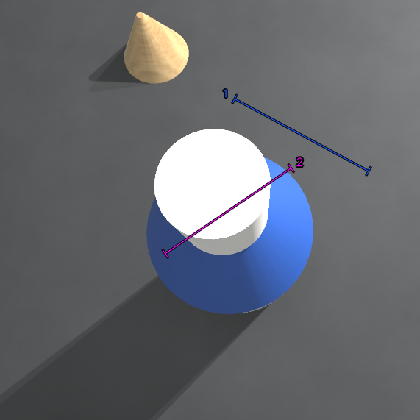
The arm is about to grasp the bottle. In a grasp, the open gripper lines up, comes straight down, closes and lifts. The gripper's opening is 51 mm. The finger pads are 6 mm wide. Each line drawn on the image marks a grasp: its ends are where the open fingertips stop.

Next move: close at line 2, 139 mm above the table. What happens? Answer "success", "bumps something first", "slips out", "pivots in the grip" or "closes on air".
success
